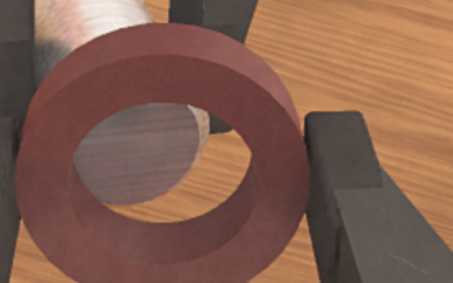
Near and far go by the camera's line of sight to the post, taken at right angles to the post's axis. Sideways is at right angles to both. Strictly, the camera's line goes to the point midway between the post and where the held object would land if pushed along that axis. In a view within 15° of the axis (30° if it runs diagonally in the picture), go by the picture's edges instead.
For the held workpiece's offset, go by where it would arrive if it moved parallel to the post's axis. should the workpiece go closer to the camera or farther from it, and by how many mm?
farther from the camera, 2 mm

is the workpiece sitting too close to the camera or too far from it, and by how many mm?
too close to the camera, 2 mm

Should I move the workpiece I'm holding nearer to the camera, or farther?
I should move it farther.

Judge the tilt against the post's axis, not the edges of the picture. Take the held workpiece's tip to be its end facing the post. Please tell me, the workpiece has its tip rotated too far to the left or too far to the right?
Too far to the right.

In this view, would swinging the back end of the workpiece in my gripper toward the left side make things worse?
Yes

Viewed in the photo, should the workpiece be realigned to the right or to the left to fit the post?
Left

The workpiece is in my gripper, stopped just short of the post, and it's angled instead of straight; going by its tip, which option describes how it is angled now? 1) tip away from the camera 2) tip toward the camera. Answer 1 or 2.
1

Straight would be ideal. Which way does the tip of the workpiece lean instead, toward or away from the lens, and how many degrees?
Away from the lens, 9°

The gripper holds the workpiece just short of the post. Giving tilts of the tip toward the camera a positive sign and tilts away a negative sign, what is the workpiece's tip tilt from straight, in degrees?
-9°
